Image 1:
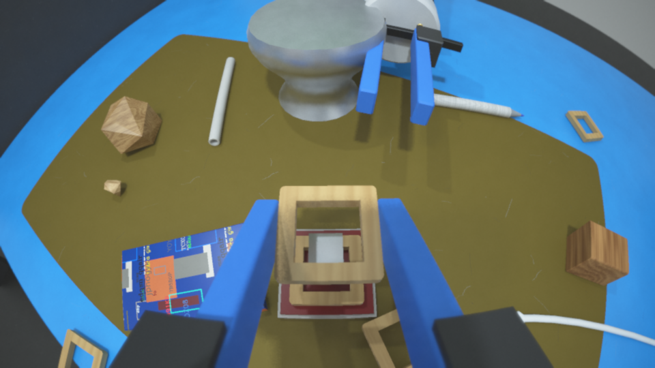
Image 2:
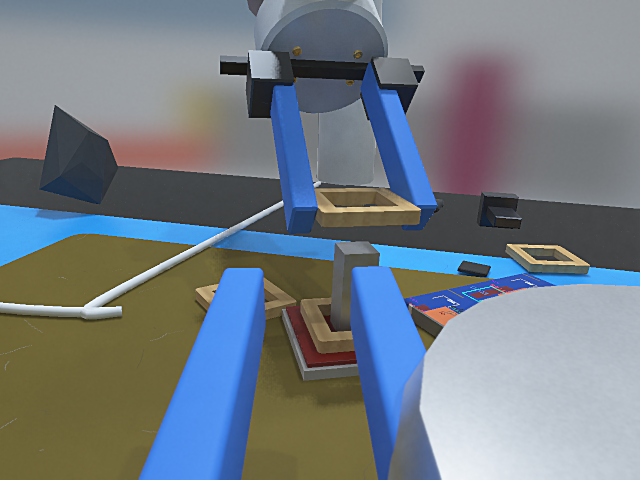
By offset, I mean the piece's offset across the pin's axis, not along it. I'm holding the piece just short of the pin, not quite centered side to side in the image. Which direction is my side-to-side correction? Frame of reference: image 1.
Leftward.
